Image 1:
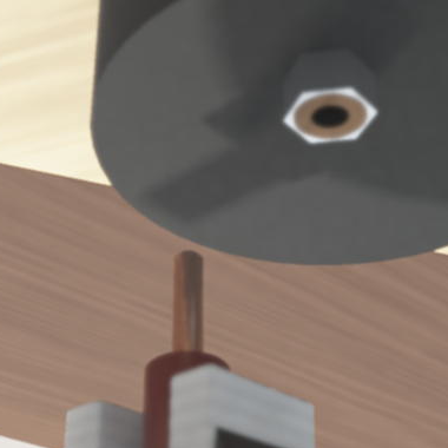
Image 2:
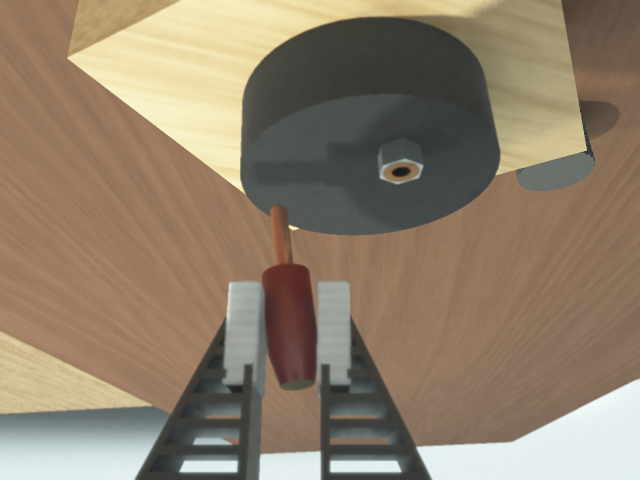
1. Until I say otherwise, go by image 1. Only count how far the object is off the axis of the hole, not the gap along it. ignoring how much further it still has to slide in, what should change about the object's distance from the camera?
make it closer
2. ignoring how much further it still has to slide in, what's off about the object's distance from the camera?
it's too far
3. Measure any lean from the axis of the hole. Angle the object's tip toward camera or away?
toward
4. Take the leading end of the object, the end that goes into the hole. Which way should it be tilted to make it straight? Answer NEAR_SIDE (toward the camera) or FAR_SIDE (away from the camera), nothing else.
NEAR_SIDE
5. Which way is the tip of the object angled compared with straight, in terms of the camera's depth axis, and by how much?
Away from the camera, 6.8°
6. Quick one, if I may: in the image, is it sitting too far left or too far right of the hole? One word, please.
left
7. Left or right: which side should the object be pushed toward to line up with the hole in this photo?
right
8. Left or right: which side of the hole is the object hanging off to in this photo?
left
